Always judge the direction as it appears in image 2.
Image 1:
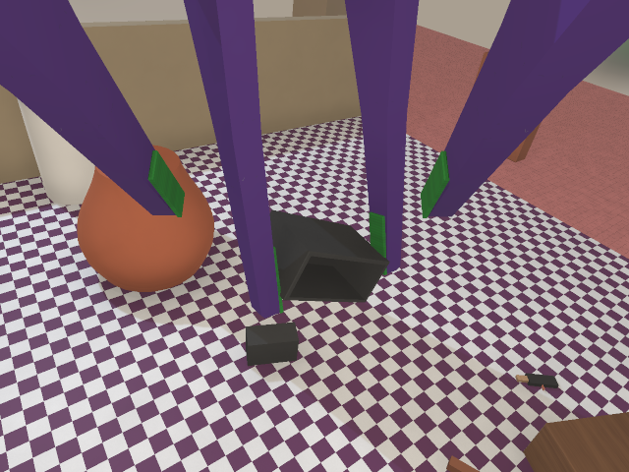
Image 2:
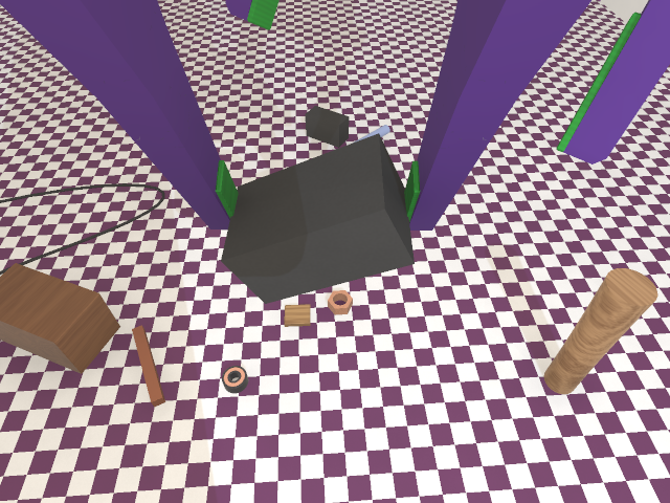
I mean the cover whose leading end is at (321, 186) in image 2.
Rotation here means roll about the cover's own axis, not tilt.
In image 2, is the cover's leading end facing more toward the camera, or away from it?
away

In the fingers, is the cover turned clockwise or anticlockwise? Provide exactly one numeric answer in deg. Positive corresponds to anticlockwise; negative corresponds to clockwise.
25

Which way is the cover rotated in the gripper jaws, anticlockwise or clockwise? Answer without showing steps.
anticlockwise
